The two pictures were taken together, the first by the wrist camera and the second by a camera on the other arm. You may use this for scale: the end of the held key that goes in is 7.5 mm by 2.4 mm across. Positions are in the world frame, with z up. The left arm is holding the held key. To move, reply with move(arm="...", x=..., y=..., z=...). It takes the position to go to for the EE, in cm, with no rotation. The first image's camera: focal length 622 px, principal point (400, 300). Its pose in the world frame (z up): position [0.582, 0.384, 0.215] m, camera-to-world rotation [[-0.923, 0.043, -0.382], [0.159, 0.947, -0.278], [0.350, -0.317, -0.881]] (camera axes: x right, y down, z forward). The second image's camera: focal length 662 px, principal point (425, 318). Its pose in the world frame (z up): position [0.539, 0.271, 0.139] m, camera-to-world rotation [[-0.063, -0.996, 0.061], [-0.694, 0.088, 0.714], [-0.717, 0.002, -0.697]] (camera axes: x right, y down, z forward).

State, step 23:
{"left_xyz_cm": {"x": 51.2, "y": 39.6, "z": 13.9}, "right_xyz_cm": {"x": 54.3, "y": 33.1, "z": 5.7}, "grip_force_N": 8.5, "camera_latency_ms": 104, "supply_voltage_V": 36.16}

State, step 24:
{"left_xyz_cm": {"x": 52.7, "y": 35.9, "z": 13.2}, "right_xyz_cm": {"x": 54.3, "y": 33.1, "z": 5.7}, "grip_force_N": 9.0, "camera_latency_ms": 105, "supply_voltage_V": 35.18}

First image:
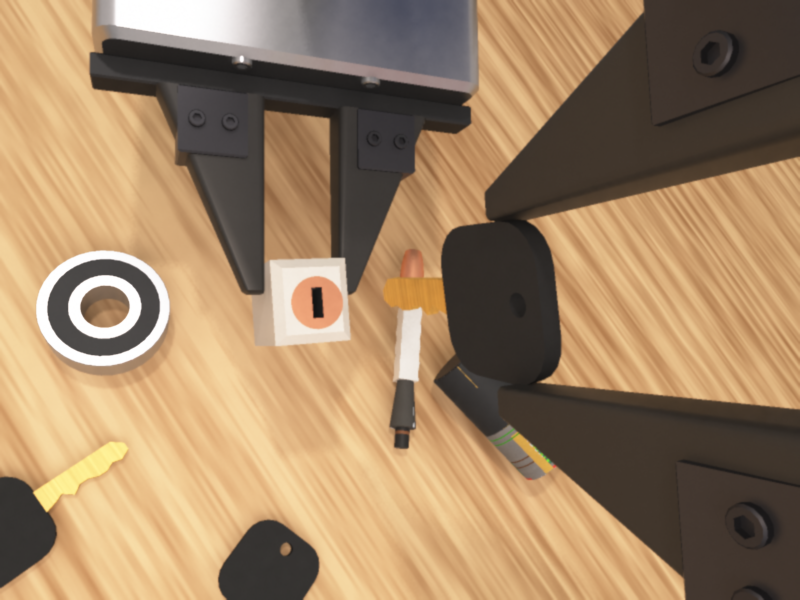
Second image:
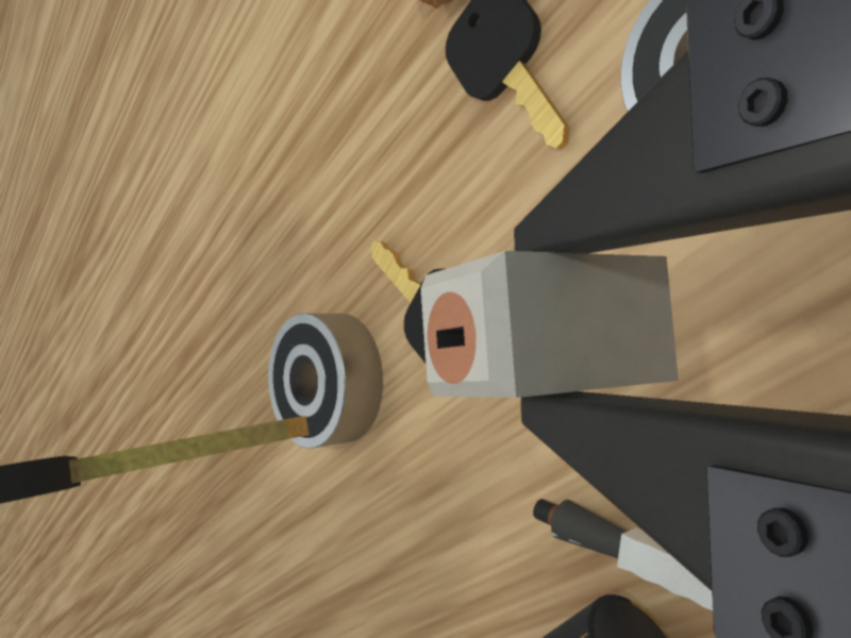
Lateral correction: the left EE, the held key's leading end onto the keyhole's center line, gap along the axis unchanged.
move(arm="left", x=53.7, y=35.9, z=13.2)
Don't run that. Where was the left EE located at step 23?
{"x": 51.2, "y": 39.6, "z": 13.9}
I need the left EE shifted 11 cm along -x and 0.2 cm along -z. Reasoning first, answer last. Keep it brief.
Now at {"x": 52.7, "y": 35.9, "z": 13.2}
Move by {"x": -11.0, "y": 0.0, "z": -0.2}
x: 52.7 - 11.0 = 41.7
y: 35.9 + 0.0 = 35.9
z: 13.2 - 0.2 = 13.0
So: move(arm="left", x=41.7, y=35.9, z=13.0)
